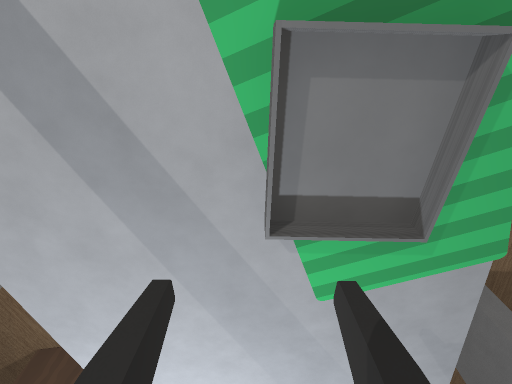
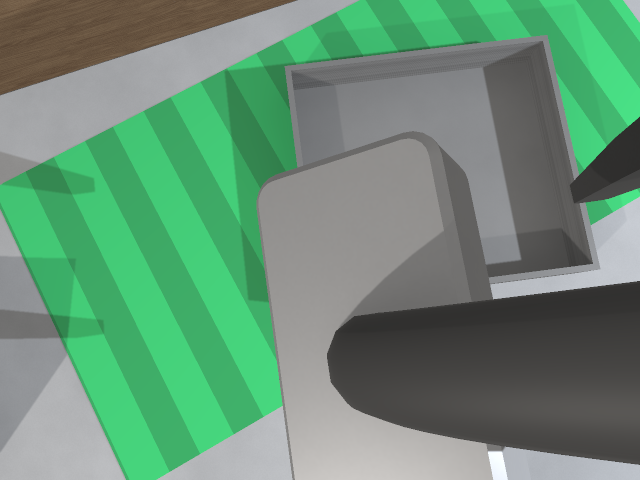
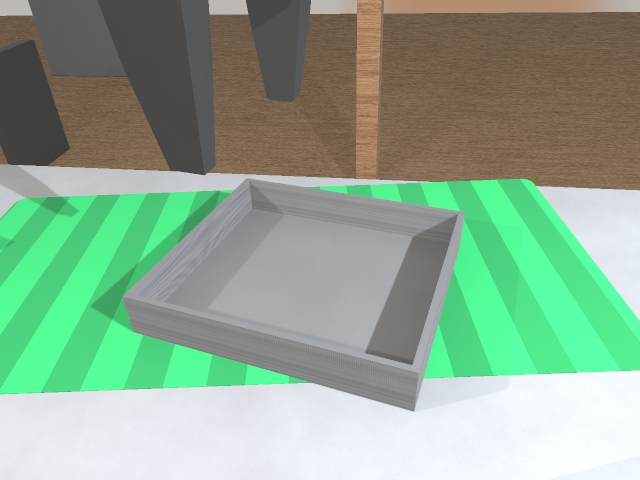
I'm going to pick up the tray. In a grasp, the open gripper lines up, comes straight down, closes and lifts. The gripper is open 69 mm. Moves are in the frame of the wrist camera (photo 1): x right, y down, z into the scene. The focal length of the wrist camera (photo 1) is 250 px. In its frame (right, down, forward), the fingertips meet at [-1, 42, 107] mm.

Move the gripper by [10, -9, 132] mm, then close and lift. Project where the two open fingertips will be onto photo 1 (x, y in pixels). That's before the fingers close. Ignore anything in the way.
[229, 225] and [302, 226]

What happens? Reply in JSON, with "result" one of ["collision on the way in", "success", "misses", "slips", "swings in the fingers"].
{"result": "misses"}

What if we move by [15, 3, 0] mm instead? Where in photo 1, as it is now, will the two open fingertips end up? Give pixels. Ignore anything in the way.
[209, 296] and [371, 298]

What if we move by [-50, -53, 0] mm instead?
[56, 164] and [217, 166]

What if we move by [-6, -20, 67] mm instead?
[197, 222] and [296, 222]

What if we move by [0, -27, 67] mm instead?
[205, 212] and [304, 213]

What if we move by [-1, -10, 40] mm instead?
[193, 245] and [311, 246]

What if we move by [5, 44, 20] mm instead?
[195, 359] and [332, 360]

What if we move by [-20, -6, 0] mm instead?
[127, 275] and [289, 276]
